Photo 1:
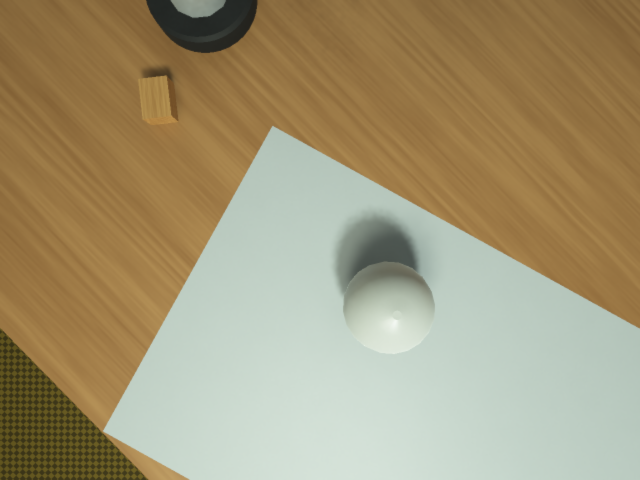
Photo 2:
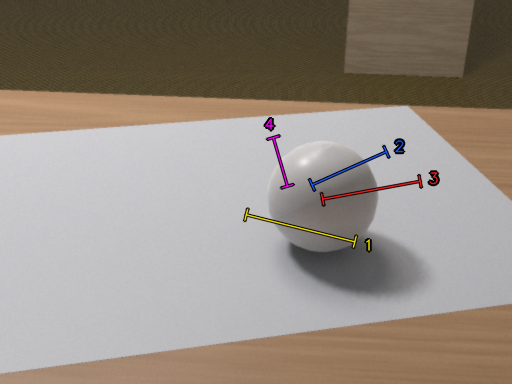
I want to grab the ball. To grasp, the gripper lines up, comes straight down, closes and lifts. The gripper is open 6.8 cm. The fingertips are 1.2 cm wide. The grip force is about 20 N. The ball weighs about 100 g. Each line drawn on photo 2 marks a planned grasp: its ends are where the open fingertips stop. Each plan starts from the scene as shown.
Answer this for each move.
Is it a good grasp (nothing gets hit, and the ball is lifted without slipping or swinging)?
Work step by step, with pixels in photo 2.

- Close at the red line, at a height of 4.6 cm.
Open fingertips: (322, 199) and (420, 181)
Way in: a finger hits the ball at (320, 173).
Answer: No.

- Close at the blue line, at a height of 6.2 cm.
Open fingertips: (311, 184) and (386, 151)
Way in: clear.
The fingers overlap it by 0.5 cm from their tips.
They meet a corner or a slope.
That's too steep for friction to hold.
Answer: No.
